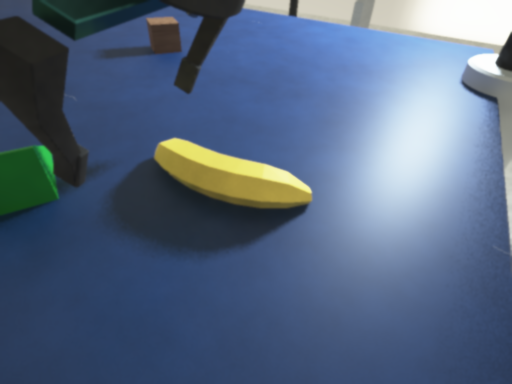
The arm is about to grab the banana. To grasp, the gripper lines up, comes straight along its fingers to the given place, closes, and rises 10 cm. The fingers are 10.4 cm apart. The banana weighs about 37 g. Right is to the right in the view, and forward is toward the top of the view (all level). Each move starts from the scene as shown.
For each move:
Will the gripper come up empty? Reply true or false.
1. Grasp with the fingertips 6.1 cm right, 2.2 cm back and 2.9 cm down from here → false
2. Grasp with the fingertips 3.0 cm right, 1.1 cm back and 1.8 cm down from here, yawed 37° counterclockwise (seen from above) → true
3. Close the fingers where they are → true
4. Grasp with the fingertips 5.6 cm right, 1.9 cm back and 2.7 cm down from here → false
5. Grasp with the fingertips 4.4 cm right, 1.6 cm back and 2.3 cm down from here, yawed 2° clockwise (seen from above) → false
